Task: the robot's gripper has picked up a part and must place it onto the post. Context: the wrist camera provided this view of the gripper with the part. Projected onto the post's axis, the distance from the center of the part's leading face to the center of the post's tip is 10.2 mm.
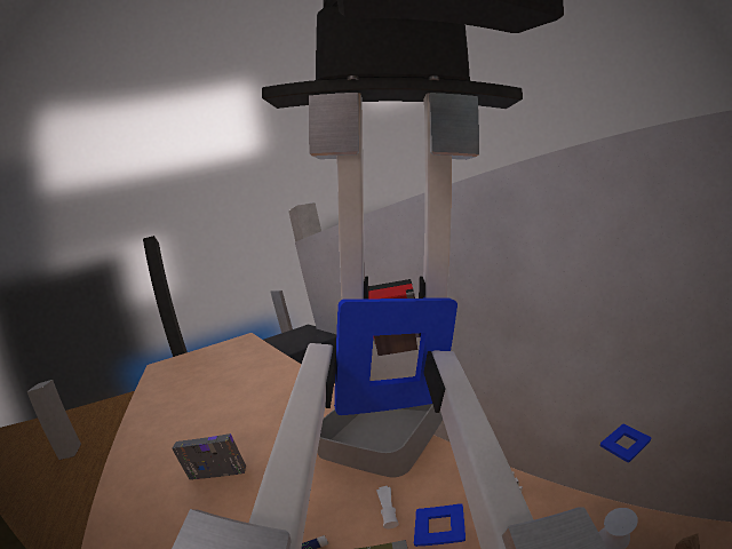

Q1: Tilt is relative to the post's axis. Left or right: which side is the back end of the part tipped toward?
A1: Right

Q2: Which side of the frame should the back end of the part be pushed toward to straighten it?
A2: Left

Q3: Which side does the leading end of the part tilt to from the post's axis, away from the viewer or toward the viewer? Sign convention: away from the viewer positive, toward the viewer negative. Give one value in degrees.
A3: 1.6

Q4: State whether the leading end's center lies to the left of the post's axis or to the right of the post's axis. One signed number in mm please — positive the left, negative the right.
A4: 0.7

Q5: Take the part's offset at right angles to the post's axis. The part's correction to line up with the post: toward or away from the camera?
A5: Toward

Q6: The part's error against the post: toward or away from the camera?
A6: Away

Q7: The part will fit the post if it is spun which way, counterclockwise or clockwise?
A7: counterclockwise

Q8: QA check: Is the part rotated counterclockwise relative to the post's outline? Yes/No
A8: No
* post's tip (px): [394, 335]
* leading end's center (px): [394, 355]
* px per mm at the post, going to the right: 2.2
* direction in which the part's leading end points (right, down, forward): [-0.28, -0.18, 0.94]
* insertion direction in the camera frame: [0.06, -0.24, 0.97]
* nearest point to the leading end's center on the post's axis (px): [395, 345]
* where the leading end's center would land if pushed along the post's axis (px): [393, 344]
